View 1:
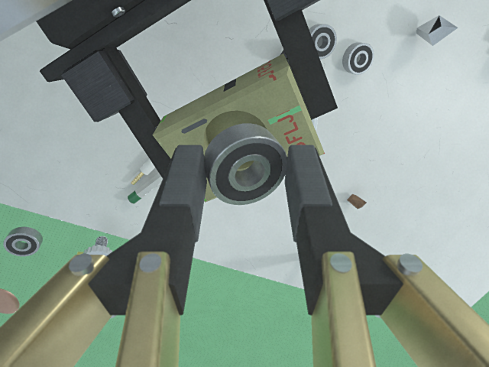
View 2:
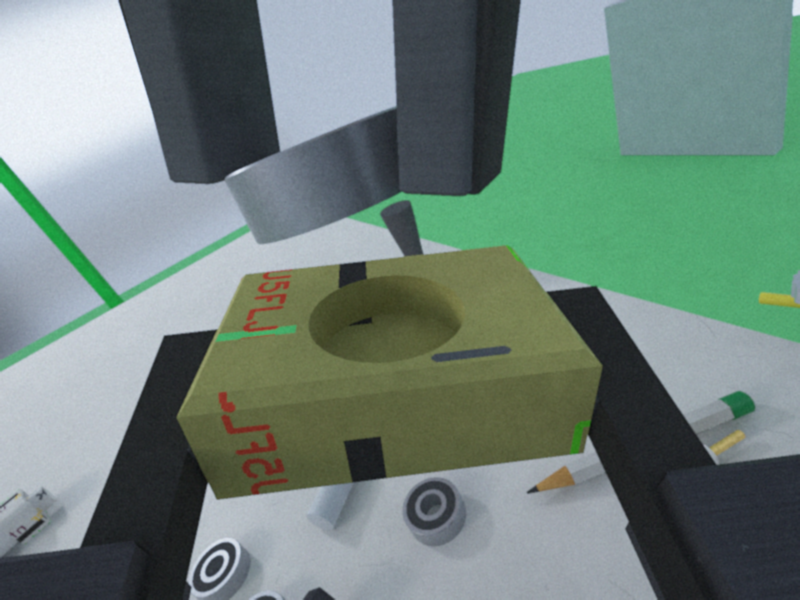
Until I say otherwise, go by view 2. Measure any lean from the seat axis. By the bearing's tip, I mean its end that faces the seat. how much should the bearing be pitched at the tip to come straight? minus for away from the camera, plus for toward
-11°

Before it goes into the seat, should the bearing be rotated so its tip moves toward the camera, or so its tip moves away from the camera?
It should be rotated so its tip moves away from the camera.

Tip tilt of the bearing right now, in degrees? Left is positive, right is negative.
-15°

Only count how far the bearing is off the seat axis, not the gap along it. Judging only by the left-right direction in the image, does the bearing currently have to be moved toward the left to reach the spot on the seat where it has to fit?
No

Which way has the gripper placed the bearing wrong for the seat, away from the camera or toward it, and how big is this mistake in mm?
Toward the camera, 3.5 mm.
